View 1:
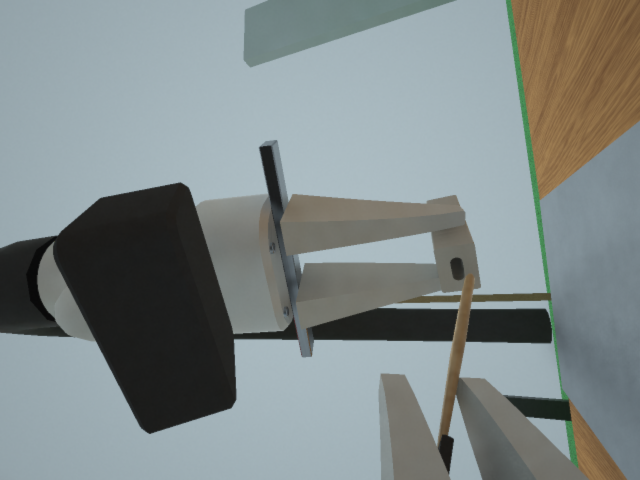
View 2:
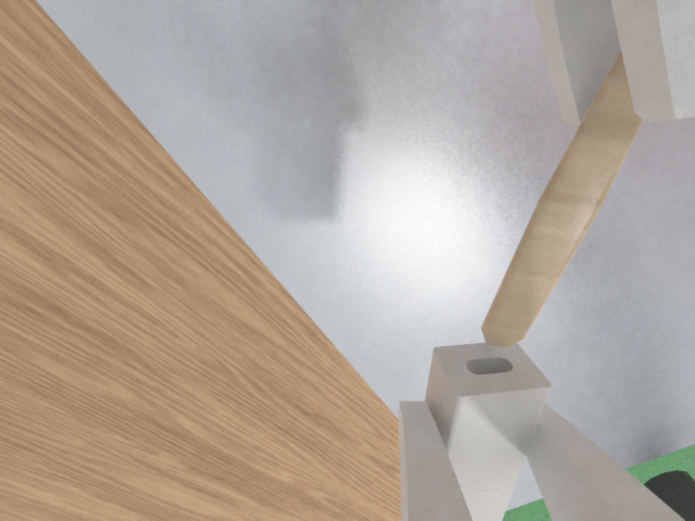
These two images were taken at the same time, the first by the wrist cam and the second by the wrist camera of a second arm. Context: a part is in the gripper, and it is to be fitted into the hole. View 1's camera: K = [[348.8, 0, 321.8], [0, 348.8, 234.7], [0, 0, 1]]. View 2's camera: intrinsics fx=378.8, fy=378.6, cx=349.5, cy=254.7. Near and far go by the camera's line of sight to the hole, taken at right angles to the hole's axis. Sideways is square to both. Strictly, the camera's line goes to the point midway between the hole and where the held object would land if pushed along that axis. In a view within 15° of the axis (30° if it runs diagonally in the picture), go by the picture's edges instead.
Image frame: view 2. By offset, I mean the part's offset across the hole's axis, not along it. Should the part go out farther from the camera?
No
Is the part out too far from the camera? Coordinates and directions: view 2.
Yes
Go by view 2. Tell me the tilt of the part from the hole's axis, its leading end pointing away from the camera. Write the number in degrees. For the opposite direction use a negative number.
12
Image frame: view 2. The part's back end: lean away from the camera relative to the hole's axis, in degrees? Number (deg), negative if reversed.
-12
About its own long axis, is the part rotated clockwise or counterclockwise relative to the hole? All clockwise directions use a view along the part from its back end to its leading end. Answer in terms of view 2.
clockwise
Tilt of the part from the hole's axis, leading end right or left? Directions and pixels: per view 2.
left
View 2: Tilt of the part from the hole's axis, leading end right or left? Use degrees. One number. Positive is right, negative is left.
-8
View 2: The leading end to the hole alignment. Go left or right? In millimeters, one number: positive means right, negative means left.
0
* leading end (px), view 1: (469, 279)
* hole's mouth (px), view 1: (457, 269)
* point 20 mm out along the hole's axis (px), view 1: (464, 297)
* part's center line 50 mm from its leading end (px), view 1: (453, 373)
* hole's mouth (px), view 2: (489, 365)
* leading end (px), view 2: (497, 342)
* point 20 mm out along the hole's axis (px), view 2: (507, 295)
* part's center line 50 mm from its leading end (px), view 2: (596, 150)
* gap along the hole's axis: 4 mm
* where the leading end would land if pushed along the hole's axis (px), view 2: (494, 354)
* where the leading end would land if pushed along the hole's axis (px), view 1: (467, 274)
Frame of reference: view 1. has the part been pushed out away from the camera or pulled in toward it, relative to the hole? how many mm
pushed out away from the camera, 4 mm
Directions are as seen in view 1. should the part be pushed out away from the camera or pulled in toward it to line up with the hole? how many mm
pulled in toward the camera, 4 mm
